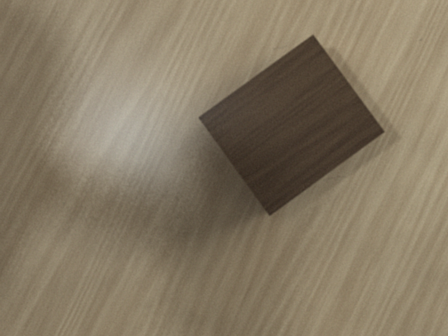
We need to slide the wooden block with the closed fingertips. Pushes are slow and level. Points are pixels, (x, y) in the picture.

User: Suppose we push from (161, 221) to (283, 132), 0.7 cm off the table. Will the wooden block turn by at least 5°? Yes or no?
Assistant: No
